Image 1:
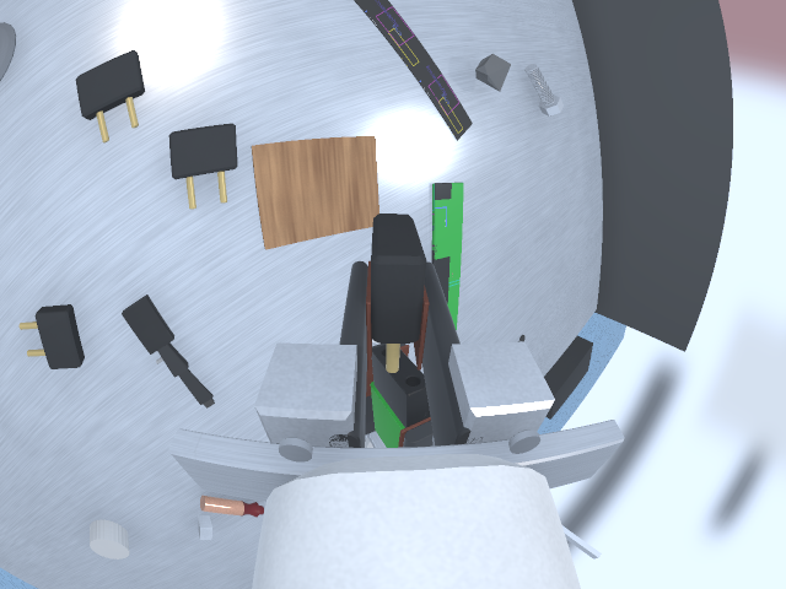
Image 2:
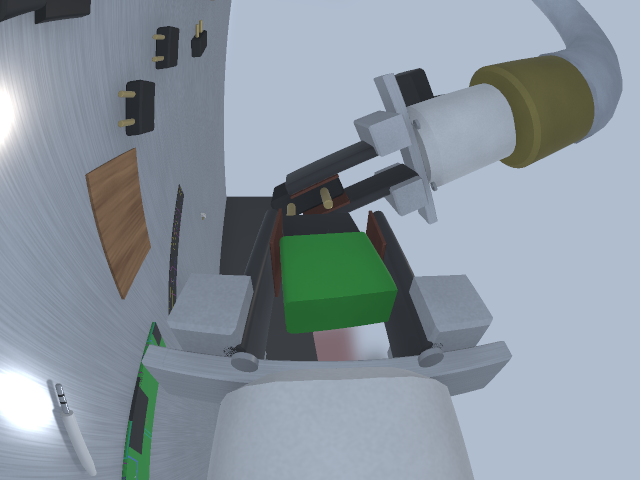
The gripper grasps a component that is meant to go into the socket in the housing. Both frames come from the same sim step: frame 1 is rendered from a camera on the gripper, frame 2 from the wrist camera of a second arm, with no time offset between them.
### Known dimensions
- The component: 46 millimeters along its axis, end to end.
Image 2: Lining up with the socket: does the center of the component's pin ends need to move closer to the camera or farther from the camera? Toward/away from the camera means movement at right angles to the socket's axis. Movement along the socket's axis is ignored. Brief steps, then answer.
Image 2: tip at (309, 213), socket at (315, 224)
Image 1: tip at (391, 351), socket at (399, 365)
Let g be the gap along the axis, d the offset away from image 2's camera, and s the offset to the right in image 2
s ≈ -1.3 mm
In image 2 it looks 5.6 mm out along the axis: 0.5 g - 0.87 d - 0.01 s = 5.6
In image 1 it looks 5.2 mm out along the axis: 0.75 g + 0.14 d - 0.64 s = 5.2
Solving: g = 6.3 mm, d = -2.8 mm
Answer: Farther

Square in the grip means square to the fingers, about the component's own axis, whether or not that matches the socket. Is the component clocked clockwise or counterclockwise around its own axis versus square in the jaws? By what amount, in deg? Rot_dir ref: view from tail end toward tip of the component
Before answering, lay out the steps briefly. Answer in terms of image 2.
Across its tip, its midline runs from (287, 224) to (332, 203)
Square in the fingers, that would run from (287, 224) to (332, 203)
So it's rolled about 0°
Answer: 0°

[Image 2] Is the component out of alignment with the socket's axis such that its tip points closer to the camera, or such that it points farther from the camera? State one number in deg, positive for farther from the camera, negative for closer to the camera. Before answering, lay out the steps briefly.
Tip at (309, 213)
20 mm back along its center line: (307, 197)
If it were straight, that would be at (304, 197)
The difference has a component of 1.5 px farther from the camera
At about 1.74 px/mm, that's 1.5 / 1.74 = 0.9 mm
Its tail end leans asin(0.9 / 20) = 3° that way, so its tip points closer to the camera
Answer: -3

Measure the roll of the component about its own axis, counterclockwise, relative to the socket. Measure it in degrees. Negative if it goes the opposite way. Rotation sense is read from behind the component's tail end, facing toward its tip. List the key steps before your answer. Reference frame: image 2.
Across its tip, its midline runs from (287, 224) to (332, 203)
Matched to the socket, that would run from (284, 214) to (334, 213)
So it's rolled about 26° clockwise
Answer: -26

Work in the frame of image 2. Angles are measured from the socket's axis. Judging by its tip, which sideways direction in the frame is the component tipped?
Left

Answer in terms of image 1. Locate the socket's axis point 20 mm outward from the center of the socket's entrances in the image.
(399, 320)

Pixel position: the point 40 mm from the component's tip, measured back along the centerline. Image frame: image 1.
(395, 248)

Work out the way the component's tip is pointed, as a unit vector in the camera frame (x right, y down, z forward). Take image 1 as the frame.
[-0.03, 0.86, 0.51]

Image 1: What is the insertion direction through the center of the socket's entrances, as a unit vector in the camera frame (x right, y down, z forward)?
[0.02, 0.88, 0.47]

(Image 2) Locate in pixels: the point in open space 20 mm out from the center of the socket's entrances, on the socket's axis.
(310, 206)

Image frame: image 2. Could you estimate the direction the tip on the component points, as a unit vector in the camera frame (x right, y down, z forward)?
[0.09, 0.50, -0.86]

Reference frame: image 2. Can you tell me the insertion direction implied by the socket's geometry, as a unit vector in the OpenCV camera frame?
[0.16, 0.52, -0.84]

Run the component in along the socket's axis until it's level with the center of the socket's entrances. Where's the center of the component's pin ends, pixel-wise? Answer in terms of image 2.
(311, 219)

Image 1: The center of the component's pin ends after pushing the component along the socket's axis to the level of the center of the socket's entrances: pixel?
(391, 364)
